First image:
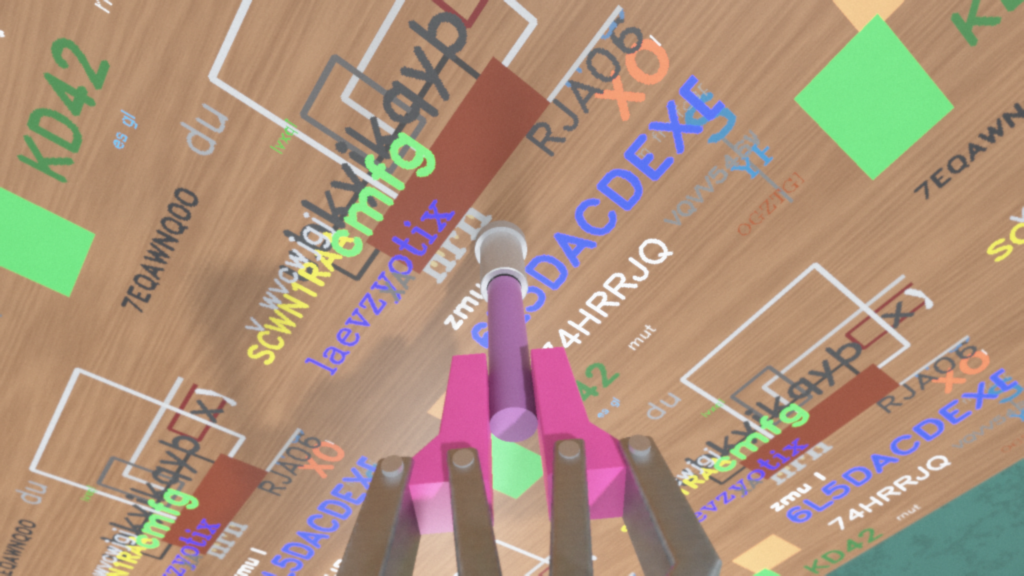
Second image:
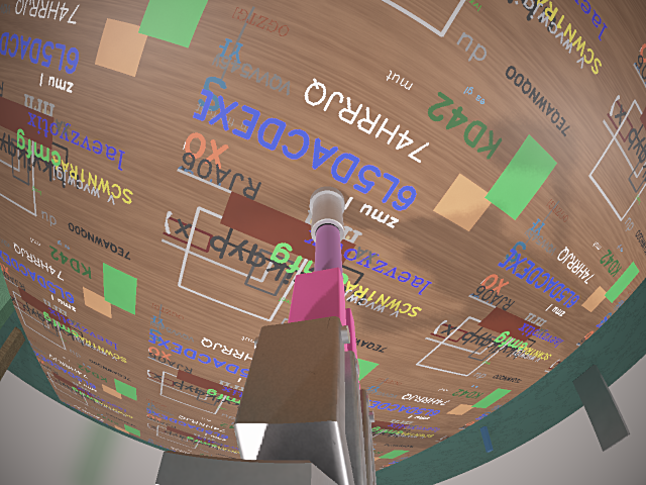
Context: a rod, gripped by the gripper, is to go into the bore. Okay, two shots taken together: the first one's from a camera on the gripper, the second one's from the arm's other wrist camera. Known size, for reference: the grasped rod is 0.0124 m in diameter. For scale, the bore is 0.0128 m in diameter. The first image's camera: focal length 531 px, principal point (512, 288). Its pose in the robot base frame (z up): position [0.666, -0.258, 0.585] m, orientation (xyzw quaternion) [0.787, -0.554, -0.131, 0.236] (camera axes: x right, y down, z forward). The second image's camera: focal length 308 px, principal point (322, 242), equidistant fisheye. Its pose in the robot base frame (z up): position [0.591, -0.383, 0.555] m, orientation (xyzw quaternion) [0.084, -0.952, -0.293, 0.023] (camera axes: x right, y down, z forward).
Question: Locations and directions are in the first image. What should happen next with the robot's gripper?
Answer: It's lined up and straight, so push it straight in.
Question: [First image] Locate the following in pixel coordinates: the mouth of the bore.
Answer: (504, 288)
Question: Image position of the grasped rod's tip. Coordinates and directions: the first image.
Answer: (504, 290)
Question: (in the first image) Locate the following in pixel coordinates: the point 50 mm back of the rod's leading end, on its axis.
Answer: (510, 382)
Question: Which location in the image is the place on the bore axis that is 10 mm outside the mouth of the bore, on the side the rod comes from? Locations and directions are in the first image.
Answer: (505, 303)
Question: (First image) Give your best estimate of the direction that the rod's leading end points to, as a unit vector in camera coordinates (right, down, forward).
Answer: [-0.05, -0.52, 0.86]
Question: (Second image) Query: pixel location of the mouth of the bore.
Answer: (327, 233)
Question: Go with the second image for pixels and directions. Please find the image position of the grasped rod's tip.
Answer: (327, 234)
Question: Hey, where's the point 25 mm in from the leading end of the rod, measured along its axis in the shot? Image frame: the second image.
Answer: (328, 265)
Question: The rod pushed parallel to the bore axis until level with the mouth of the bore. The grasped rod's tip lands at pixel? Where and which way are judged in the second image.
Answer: (327, 233)
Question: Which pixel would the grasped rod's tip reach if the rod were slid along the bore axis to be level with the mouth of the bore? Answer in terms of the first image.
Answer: (504, 289)
